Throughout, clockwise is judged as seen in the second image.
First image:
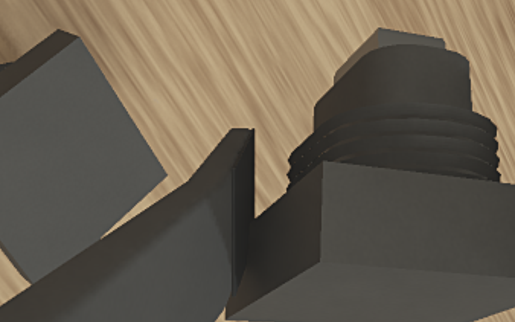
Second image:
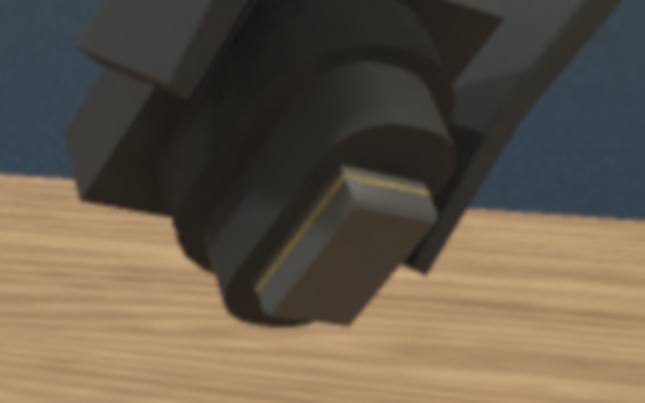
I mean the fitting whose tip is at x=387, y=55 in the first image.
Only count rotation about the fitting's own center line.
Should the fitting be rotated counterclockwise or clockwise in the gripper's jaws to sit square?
clockwise
